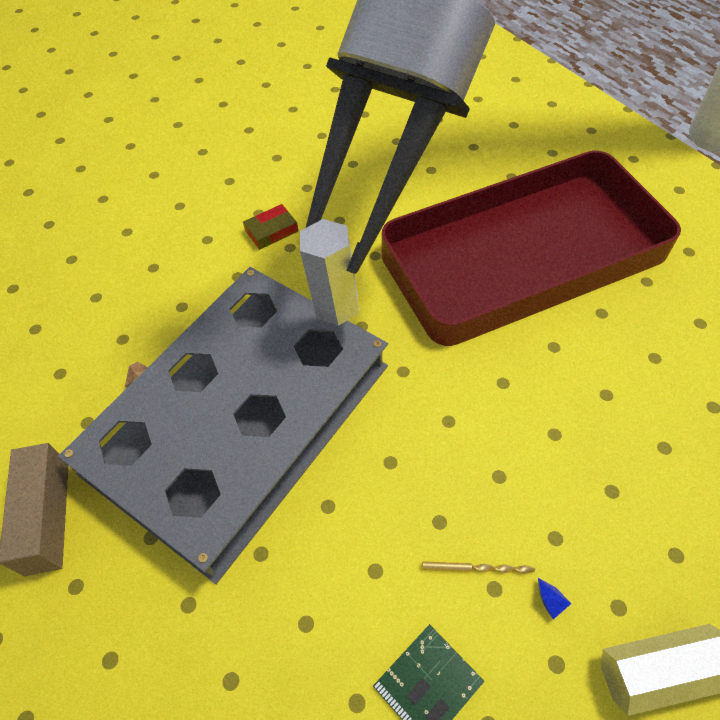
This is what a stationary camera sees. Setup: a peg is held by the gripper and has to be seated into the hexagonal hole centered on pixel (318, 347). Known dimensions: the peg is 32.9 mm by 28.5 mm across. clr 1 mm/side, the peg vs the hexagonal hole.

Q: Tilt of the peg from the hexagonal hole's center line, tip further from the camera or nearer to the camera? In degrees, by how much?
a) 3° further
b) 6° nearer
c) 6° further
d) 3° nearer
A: d
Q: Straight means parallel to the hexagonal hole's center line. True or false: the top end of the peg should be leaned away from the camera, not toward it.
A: False
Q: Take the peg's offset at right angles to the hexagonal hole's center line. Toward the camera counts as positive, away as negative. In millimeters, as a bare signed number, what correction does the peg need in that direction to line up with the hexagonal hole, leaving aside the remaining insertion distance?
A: 13
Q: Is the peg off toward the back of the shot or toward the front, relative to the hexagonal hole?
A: Toward the back
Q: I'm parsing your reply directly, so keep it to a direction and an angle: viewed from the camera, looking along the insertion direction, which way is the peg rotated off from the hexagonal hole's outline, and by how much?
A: clockwise 21°
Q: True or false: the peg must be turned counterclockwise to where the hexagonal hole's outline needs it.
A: True
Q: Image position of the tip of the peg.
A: (337, 306)
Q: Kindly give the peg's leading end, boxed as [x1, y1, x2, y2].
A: [316, 288, 359, 324]
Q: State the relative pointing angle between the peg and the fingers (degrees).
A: 50°
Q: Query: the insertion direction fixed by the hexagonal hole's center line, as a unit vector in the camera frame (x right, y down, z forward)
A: [0.03, 0.54, 0.84]
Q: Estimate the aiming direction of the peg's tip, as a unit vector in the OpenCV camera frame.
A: [0.10, 0.57, 0.82]
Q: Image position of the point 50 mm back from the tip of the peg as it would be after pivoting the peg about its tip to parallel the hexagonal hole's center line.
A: (332, 255)
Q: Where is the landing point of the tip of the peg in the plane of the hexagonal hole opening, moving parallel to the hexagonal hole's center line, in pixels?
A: (339, 329)
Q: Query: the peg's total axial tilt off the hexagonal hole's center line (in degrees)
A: 5°
